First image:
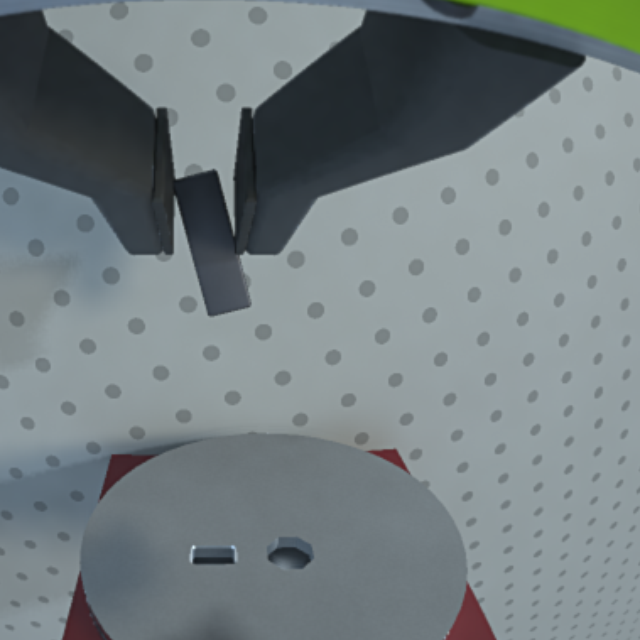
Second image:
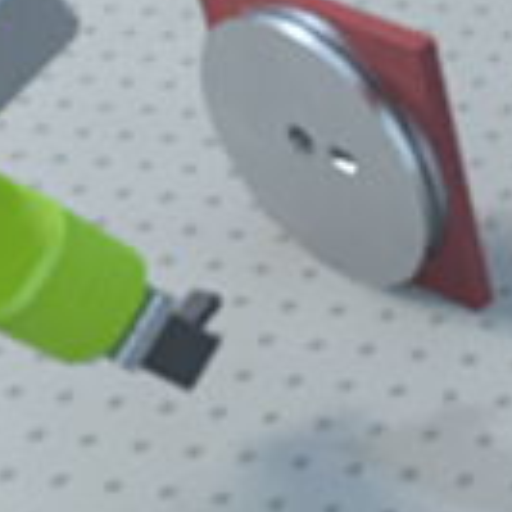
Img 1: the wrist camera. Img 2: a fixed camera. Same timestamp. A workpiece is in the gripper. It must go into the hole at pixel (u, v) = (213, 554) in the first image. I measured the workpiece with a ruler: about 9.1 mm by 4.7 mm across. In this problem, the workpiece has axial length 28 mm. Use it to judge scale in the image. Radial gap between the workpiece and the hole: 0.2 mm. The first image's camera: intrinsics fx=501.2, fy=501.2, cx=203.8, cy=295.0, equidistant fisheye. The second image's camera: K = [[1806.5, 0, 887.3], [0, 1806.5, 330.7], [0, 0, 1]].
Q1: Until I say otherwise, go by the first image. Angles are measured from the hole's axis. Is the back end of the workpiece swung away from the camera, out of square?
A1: Yes
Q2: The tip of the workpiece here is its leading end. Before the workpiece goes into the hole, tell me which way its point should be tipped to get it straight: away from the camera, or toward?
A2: Away
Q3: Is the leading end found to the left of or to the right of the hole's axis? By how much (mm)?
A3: 2 mm right
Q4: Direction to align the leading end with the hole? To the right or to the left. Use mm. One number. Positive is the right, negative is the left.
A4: -2
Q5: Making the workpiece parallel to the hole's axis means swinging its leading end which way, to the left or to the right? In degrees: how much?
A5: 15 degrees left
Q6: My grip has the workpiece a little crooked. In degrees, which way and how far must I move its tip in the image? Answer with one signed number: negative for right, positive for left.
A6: 15°
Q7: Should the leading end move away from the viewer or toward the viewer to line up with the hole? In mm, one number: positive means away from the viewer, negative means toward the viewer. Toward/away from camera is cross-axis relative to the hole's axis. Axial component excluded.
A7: -17
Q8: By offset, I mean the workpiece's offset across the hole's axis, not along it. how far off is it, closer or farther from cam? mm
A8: farther, 17 mm
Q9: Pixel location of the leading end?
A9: (230, 309)
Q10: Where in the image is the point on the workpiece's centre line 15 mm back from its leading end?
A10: (211, 239)
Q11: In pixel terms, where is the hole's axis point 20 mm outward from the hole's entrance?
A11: (214, 489)
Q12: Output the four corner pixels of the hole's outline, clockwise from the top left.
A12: (192, 546), (234, 546), (235, 562), (192, 562)
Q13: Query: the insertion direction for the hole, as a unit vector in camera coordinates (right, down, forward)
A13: [0.00, 0.95, 0.30]
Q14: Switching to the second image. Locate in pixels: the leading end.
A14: (209, 295)
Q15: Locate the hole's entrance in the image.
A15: (341, 158)
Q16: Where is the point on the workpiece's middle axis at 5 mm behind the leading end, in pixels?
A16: (198, 307)
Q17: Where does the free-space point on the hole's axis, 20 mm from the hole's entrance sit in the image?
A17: (290, 192)
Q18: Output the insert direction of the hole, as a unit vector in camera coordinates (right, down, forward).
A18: [0.55, -0.56, 0.62]
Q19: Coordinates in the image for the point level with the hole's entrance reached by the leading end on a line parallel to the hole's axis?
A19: (346, 200)
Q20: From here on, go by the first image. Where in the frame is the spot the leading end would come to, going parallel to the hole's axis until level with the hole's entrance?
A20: (225, 507)
